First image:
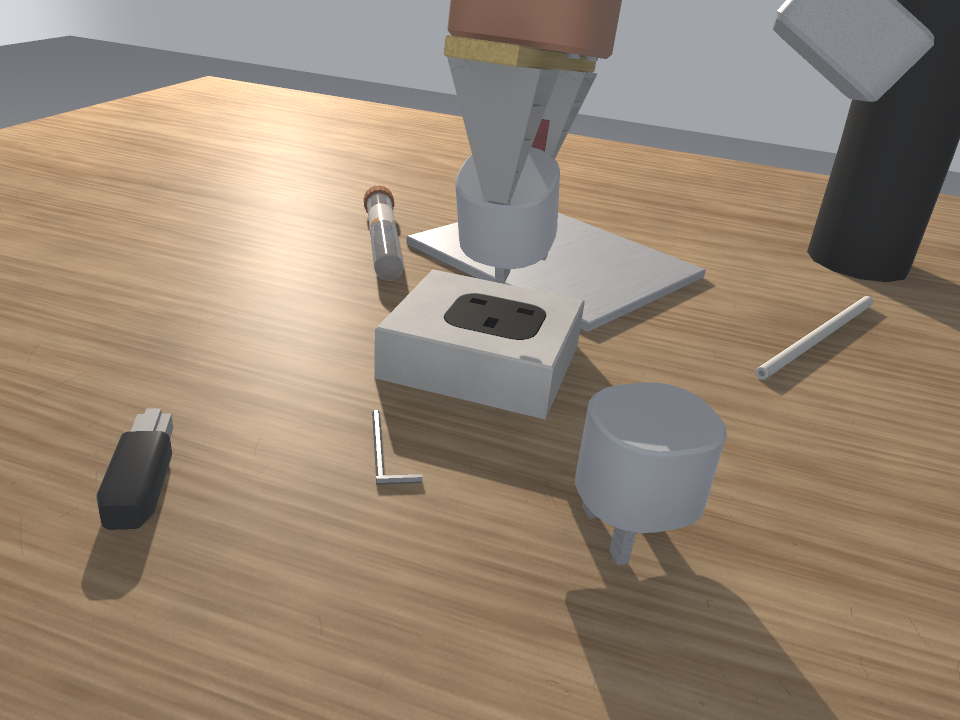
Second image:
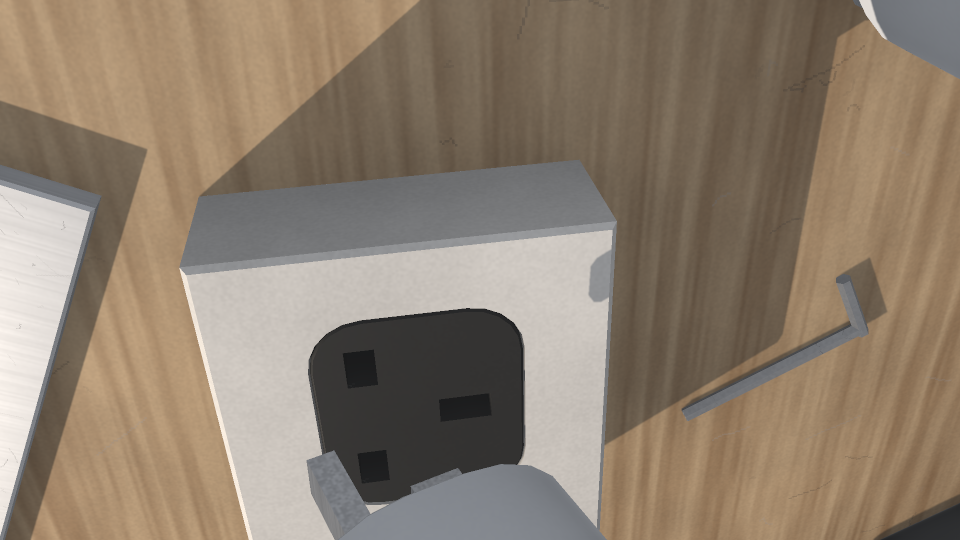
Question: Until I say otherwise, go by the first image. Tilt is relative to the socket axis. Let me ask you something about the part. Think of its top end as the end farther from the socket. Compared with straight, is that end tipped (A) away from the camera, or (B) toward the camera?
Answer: B
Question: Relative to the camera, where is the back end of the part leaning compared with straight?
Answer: Toward the camera
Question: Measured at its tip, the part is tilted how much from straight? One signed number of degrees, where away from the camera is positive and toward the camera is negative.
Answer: +19°
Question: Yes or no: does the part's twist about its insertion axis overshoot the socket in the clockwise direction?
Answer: Yes
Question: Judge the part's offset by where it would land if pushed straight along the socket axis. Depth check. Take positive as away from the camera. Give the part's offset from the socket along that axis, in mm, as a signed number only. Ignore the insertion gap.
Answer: +6.5
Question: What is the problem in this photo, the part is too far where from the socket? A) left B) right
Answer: B
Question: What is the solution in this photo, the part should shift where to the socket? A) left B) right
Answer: A
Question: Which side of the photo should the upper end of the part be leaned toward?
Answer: The right.
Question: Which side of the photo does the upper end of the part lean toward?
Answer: The left.
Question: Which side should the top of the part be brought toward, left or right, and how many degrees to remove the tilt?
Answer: Right, 5°
